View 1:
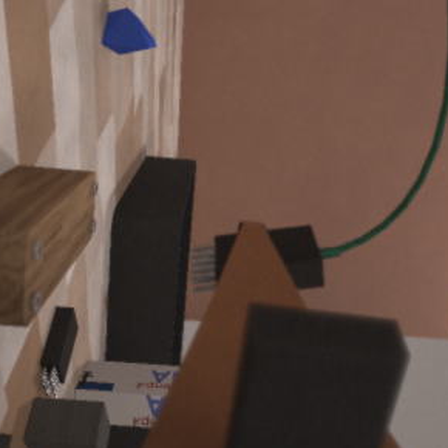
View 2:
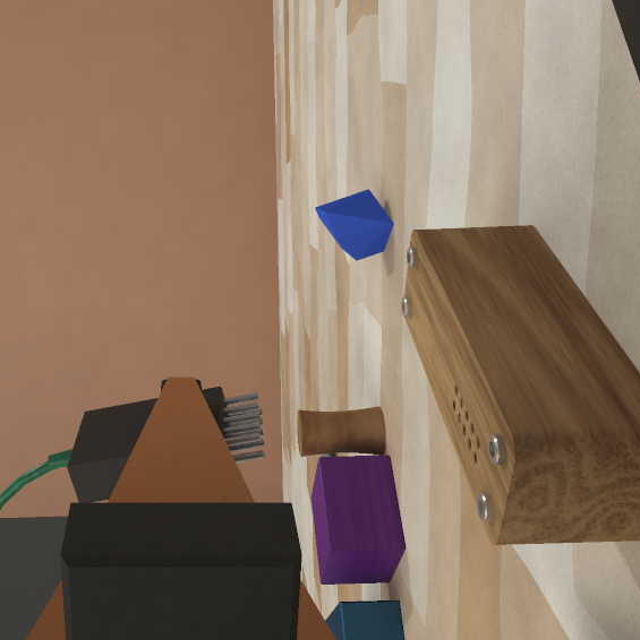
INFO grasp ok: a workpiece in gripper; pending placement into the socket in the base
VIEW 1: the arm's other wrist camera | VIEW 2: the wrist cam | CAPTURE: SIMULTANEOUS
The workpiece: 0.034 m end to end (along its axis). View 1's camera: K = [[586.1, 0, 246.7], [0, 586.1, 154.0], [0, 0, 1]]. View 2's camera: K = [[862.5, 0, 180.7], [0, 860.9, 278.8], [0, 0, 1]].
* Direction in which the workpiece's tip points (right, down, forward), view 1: [-0.99, 0.11, -0.02]
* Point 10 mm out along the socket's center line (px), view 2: (409, 424)
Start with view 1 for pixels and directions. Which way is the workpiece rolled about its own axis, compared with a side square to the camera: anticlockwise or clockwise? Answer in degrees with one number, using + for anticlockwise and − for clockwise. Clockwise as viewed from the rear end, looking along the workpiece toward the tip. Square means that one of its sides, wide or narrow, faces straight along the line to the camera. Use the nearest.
32
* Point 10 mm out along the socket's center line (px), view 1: (91, 244)
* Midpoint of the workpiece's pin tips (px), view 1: (192, 268)
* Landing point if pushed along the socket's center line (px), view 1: (50, 257)
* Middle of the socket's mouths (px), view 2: (465, 423)
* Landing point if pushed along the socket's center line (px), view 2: (471, 416)
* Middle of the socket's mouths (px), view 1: (53, 241)
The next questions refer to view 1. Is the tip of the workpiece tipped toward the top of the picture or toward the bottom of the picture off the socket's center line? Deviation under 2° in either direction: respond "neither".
Down
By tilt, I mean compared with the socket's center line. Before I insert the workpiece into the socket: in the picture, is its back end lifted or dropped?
Lifted
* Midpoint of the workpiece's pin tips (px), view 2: (261, 423)
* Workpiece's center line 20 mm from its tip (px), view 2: (152, 443)
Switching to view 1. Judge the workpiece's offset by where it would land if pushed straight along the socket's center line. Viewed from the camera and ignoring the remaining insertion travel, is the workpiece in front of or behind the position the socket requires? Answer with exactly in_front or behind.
in_front
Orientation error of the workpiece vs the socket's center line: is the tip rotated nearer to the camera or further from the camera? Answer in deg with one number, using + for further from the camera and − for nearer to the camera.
4
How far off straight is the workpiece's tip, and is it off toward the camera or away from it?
4°, away from the camera
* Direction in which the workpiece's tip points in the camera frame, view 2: [0.97, -0.20, -0.14]
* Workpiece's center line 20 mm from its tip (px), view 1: (267, 260)
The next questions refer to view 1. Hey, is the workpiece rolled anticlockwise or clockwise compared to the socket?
Anticlockwise
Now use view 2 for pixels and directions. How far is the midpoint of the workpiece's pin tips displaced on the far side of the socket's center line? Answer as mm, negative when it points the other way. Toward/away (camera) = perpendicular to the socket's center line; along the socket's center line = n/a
-4
